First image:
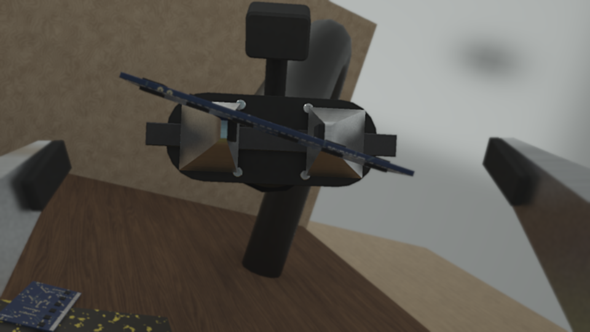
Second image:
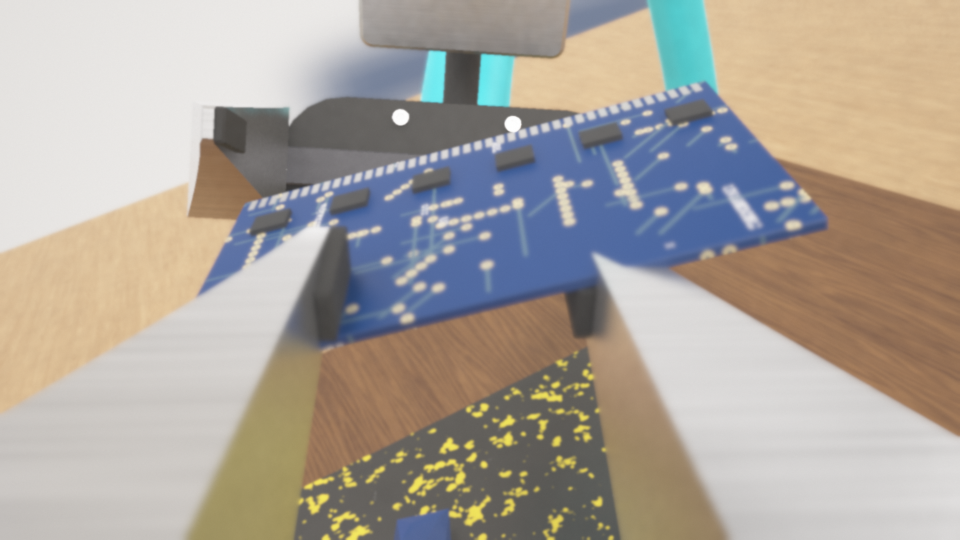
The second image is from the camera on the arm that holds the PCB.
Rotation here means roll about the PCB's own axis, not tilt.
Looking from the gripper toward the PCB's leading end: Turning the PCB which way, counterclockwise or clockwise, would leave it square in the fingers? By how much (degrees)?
Clockwise, 16 degrees
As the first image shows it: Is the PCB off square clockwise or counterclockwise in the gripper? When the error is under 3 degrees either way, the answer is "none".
Clockwise
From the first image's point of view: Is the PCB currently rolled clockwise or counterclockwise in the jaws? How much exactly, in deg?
Clockwise, 16 degrees
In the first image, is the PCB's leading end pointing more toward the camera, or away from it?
Toward
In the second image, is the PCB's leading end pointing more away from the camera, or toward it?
Away
